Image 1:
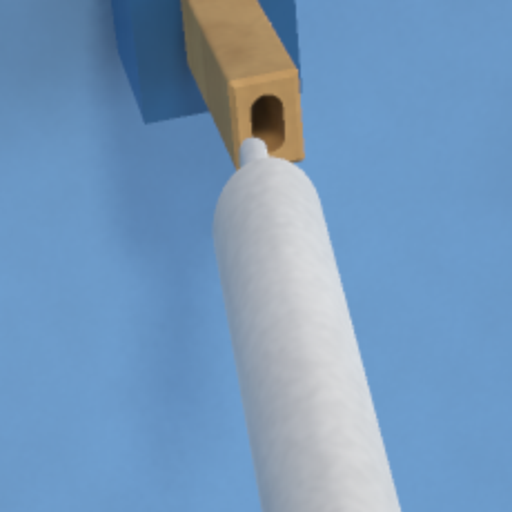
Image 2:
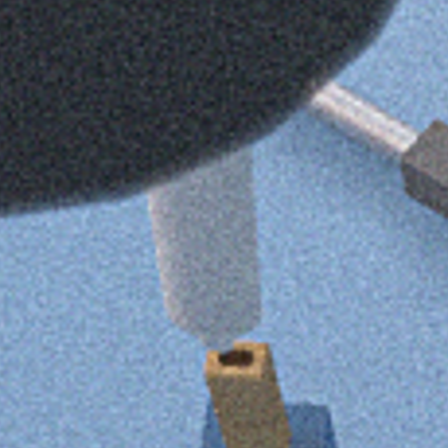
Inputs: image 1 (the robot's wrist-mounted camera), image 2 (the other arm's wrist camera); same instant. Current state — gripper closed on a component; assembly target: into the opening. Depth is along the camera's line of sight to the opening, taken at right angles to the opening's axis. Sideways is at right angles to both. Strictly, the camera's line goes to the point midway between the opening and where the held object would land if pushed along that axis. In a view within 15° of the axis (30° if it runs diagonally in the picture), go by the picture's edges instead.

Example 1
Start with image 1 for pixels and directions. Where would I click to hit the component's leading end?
[251, 157]
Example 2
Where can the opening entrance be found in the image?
[267, 123]
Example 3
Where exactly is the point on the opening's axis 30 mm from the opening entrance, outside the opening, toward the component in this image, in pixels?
[373, 329]
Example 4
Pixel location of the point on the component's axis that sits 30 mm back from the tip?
[314, 443]
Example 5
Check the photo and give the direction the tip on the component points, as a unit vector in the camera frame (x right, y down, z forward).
[-0.02, -0.69, 0.72]
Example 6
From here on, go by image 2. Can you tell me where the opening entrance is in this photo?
[236, 357]
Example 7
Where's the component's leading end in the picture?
[217, 345]
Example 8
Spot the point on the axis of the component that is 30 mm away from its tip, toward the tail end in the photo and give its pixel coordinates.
[202, 209]
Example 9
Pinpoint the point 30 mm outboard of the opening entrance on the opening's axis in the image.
[193, 202]
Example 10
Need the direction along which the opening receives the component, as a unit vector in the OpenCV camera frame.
[0.07, 0.47, 0.88]
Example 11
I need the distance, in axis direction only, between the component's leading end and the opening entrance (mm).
6.4 mm
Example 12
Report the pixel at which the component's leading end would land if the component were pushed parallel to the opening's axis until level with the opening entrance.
[226, 375]
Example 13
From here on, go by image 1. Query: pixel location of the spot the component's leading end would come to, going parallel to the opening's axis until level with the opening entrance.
[234, 119]
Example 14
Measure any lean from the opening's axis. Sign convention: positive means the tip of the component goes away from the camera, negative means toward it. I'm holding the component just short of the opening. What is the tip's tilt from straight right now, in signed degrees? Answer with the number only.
-5
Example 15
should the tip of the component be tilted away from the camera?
yes
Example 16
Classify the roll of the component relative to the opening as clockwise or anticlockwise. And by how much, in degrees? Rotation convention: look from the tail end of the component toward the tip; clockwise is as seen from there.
clockwise, 2°
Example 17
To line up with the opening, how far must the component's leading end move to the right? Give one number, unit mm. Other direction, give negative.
1.9
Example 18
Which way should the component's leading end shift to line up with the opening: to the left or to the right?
right
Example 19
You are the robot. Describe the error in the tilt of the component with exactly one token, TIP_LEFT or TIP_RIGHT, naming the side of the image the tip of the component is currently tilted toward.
TIP_RIGHT
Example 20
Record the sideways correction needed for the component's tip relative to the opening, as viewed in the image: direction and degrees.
Left, 7°
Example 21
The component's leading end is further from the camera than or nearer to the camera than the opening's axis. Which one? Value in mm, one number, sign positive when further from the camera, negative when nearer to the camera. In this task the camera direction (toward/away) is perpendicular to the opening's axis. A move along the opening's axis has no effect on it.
-1.5
